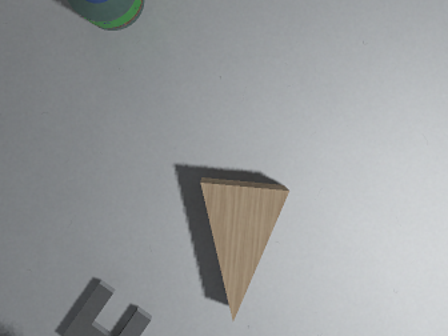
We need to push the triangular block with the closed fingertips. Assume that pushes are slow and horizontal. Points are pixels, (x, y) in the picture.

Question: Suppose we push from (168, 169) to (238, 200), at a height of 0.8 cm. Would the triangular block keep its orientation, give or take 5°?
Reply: No.
